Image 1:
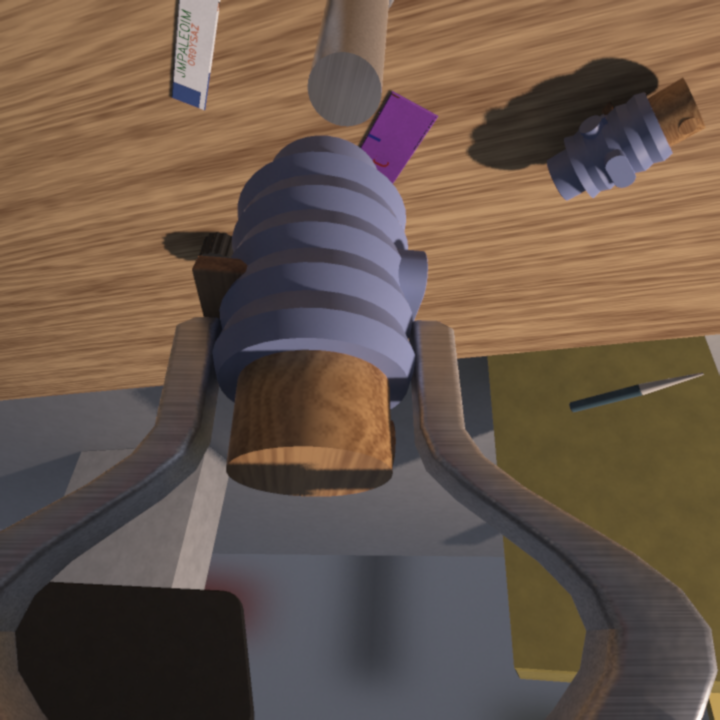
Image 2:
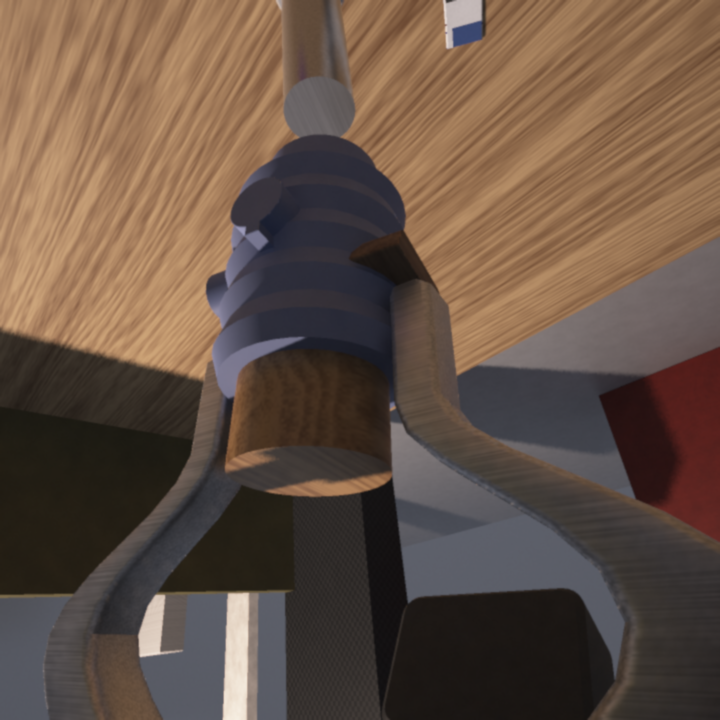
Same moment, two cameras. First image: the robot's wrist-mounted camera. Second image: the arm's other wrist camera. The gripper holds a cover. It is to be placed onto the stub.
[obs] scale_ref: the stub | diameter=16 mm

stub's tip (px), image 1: (344, 91)
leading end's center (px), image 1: (324, 183)
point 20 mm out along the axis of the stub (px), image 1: (335, 147)
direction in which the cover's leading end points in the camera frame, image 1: [0.00, -0.87, 0.50]
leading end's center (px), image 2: (323, 182)
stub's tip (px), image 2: (319, 111)
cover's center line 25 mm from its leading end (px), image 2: (318, 286)
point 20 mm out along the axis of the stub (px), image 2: (324, 172)
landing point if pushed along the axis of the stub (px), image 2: (317, 97)
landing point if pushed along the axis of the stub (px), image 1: (337, 104)
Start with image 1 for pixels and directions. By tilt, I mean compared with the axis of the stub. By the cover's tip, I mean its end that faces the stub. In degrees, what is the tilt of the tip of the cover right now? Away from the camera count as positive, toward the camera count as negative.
-2°
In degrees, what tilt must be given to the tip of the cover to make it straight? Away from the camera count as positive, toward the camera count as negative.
+2°
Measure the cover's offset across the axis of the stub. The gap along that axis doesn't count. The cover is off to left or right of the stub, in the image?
Left
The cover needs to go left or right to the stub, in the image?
Right
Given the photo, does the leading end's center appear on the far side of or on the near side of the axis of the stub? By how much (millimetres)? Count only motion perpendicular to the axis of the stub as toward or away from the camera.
3.2 mm to the far side
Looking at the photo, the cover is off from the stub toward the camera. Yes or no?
No
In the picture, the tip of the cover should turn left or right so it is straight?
right
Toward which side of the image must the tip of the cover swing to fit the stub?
Right
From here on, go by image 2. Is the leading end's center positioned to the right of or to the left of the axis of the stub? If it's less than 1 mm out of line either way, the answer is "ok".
ok
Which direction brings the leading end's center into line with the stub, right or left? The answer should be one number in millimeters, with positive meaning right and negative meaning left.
0.3
